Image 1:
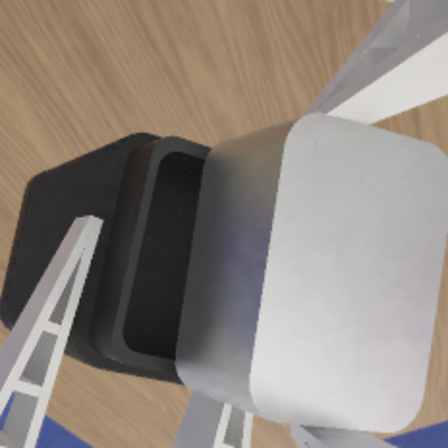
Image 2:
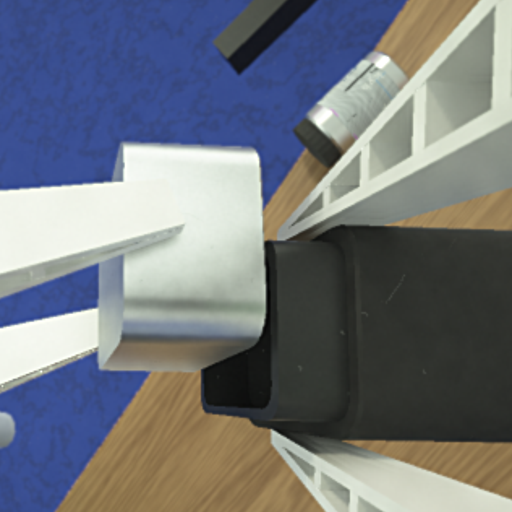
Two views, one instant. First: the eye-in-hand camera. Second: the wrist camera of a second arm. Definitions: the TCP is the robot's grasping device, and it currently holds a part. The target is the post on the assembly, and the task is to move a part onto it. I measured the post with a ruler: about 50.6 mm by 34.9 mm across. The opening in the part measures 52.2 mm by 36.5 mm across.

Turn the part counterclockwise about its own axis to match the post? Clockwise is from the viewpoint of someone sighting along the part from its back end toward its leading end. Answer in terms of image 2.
No

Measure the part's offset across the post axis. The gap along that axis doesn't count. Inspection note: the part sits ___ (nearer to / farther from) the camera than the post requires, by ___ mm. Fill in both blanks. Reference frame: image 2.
Farther from, 3.5 mm

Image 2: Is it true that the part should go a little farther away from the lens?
No

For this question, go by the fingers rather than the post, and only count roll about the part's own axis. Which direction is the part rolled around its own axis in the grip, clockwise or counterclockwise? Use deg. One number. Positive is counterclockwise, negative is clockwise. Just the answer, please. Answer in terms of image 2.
-7
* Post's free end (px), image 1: [201, 263]
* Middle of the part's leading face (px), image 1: [266, 274]
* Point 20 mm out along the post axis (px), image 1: [259, 264]
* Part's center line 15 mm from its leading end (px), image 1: [315, 276]
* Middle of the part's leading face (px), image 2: [216, 277]
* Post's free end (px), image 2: [230, 340]
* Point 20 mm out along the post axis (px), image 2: [145, 338]
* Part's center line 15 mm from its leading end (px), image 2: [153, 275]
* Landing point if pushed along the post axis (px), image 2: [229, 277]
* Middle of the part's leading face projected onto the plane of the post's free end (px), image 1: [258, 274]

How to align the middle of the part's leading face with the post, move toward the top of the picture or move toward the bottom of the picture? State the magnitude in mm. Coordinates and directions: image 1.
2.1 mm up

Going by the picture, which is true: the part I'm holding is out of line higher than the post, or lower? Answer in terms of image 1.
lower

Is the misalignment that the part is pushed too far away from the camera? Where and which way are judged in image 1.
Yes

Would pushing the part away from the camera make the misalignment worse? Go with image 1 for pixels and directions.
Yes
